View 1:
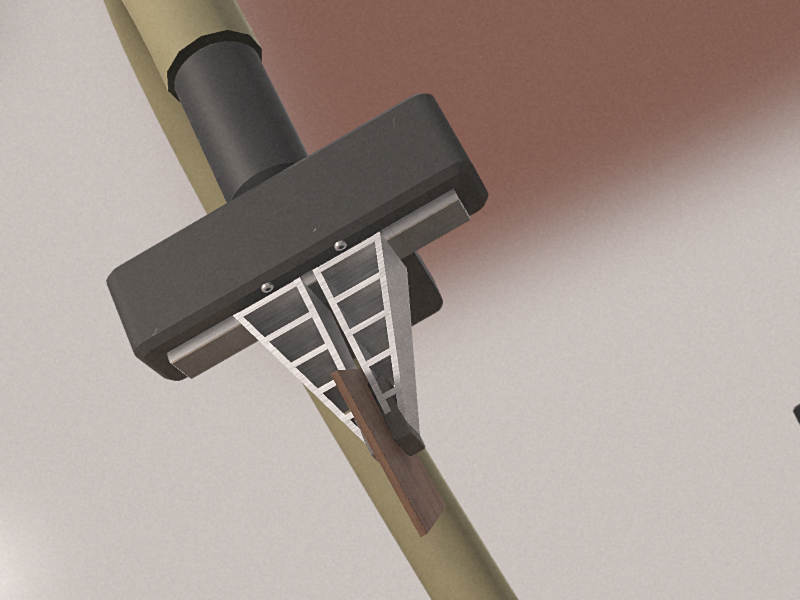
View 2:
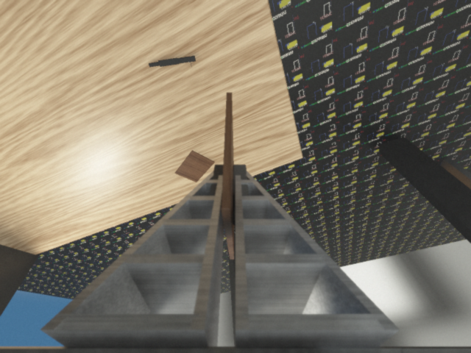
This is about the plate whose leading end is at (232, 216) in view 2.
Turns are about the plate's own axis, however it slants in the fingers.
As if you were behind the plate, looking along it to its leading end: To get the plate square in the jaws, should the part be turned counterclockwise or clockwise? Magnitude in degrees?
0.0°
